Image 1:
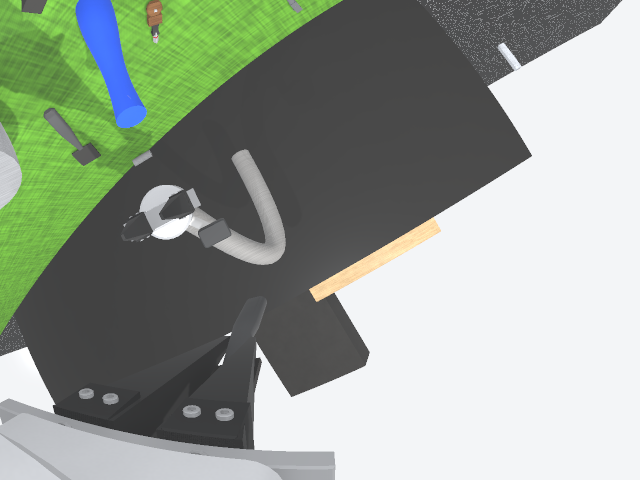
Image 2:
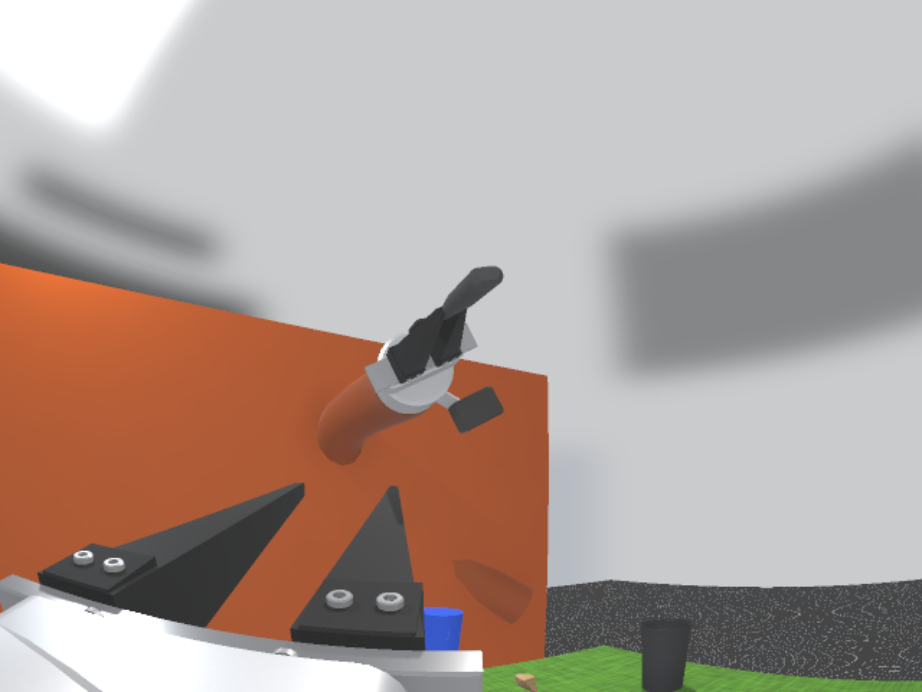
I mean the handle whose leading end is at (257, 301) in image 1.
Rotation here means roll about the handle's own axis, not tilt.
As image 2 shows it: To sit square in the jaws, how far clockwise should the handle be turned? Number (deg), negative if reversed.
-13.8
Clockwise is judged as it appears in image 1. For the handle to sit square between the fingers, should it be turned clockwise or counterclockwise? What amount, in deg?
13.8° clockwise
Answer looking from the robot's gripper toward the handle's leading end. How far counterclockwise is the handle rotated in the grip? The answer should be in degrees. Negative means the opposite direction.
13.8
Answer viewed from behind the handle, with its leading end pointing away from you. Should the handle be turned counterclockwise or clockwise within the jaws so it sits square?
clockwise
